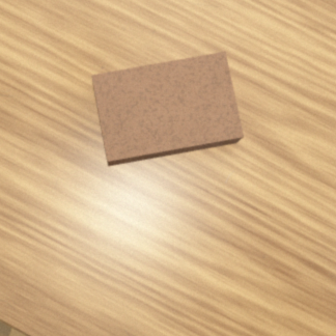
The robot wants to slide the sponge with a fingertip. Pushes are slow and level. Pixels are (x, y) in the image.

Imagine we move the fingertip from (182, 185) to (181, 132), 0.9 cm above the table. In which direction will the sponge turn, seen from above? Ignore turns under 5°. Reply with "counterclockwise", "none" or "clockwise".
counterclockwise
